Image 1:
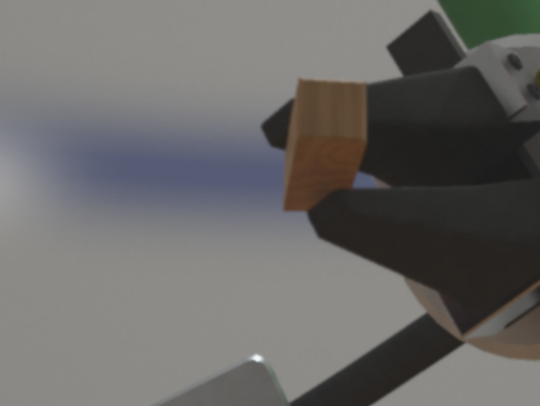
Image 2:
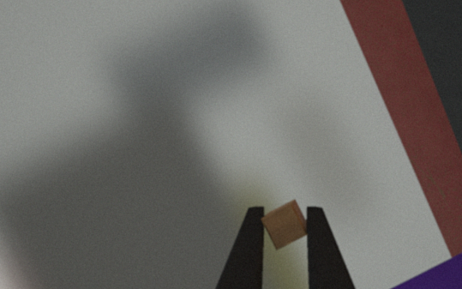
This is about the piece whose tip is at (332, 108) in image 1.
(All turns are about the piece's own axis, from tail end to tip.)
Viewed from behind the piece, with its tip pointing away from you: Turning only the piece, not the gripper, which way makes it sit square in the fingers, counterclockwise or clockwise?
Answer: Clockwise
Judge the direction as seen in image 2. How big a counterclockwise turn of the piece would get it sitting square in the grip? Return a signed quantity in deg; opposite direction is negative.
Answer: -27
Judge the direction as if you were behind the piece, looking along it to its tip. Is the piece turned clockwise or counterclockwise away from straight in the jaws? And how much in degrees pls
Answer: Counterclockwise, 27 degrees
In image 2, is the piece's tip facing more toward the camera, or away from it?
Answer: Away
